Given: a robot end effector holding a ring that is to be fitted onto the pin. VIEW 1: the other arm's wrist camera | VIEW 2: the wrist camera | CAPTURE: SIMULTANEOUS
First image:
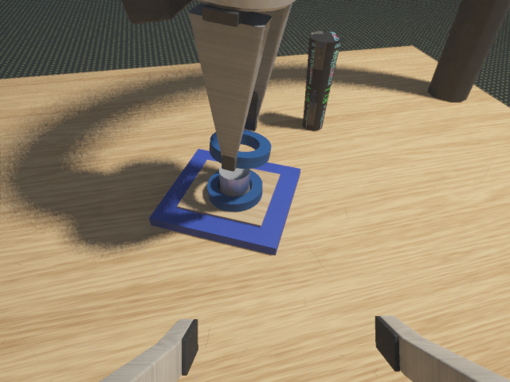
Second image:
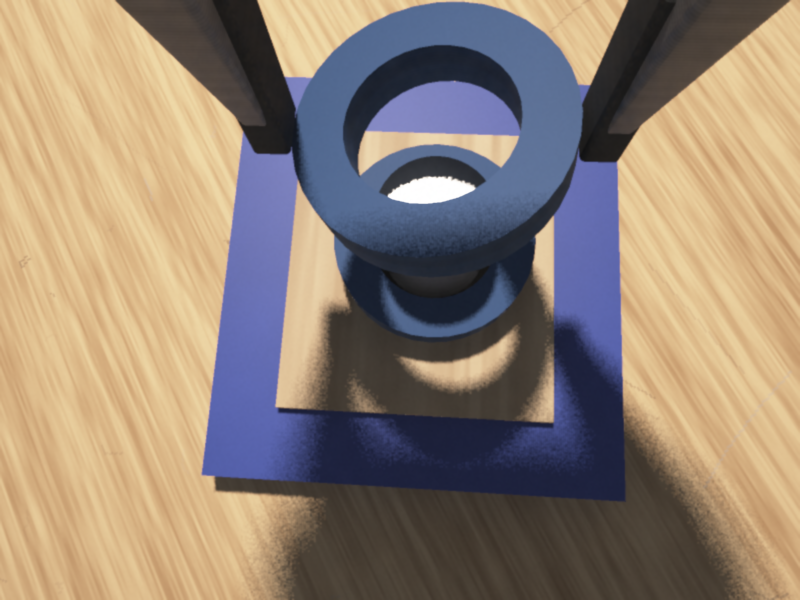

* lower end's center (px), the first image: (239, 152)
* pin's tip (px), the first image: (234, 169)
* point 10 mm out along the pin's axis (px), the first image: (234, 160)
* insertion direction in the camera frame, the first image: [-0.03, 0.73, 0.68]
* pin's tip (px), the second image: (435, 212)
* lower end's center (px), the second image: (438, 151)
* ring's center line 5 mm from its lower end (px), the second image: (433, 135)
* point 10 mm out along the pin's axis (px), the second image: (436, 193)
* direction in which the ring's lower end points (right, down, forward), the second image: [0.20, 0.29, 0.94]
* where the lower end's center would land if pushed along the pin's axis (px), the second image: (435, 191)
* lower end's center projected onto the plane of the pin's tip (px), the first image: (240, 170)
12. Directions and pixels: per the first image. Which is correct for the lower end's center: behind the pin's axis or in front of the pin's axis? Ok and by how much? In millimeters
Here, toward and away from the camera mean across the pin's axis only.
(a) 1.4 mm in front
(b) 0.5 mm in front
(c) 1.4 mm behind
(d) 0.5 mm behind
a
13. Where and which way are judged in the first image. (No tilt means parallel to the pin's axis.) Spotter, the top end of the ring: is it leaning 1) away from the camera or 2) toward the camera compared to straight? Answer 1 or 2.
1
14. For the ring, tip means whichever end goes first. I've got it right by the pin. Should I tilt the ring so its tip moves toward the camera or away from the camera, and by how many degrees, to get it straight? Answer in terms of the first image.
Tip away from the camera, 7°
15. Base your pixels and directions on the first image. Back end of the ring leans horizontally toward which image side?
Right
